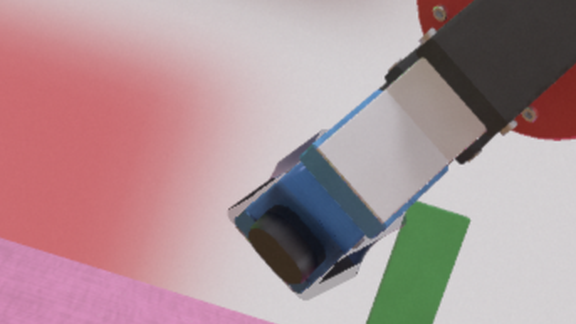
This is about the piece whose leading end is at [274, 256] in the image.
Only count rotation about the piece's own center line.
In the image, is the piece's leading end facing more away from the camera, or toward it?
Toward
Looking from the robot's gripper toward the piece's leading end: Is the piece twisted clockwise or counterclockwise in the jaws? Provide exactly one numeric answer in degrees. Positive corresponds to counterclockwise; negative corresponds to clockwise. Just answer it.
5
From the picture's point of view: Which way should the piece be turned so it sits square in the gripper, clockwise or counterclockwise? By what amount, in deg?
Counterclockwise, 5°
